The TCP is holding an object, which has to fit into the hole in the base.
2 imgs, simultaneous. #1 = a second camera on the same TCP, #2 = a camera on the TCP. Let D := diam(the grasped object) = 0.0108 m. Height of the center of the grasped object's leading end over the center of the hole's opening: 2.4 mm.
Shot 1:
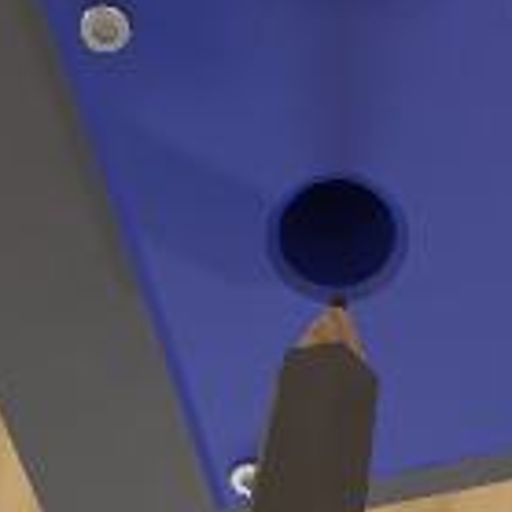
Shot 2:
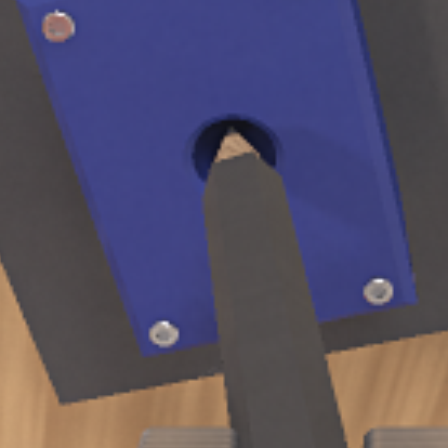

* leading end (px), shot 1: (338, 300)
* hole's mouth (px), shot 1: (337, 240)
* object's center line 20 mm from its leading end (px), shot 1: (323, 398)
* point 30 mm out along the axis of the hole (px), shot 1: (352, 390)
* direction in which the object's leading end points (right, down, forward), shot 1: [0.01, -0.61, 0.79]
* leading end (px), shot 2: (231, 131)
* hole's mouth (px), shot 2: (233, 160)
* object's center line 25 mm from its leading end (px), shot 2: (246, 213)
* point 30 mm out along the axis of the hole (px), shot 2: (223, 263)
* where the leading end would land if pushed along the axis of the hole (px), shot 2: (232, 124)
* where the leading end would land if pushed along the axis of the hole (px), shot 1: (337, 289)

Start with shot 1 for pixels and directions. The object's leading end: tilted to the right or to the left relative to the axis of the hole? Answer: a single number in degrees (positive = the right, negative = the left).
7

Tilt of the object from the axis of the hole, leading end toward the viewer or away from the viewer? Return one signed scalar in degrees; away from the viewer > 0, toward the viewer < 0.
1

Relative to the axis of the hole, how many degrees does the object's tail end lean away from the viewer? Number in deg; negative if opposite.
-1

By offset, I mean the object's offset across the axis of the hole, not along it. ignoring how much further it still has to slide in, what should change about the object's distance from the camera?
make it closer

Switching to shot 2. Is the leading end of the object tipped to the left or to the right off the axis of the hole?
left

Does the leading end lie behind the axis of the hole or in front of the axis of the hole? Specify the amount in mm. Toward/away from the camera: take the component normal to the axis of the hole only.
6 mm in front

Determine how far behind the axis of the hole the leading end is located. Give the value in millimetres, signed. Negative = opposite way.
-6
